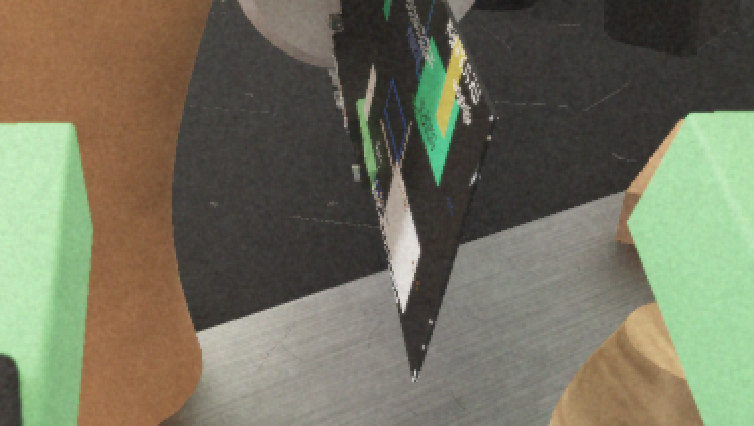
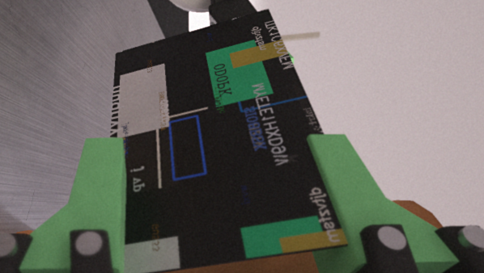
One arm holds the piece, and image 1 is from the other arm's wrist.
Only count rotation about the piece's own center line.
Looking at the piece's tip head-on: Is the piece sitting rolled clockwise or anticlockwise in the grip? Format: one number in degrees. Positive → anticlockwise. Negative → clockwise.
-17
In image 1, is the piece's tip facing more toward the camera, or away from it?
toward
